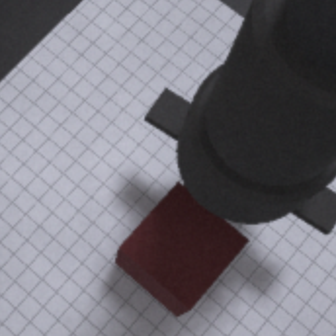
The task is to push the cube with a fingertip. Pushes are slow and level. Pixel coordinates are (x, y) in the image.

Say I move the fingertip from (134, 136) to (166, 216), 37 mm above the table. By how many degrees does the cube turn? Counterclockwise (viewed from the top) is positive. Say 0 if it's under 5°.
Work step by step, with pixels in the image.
In the image, it goes mostly down.
The center of mass is at (177, 252). Projected to the push's height, it's at (180, 248).
The push's line passes through the center of mass.
Pushing down, through the center of mass, slides it with almost no turn.
Answer: 0
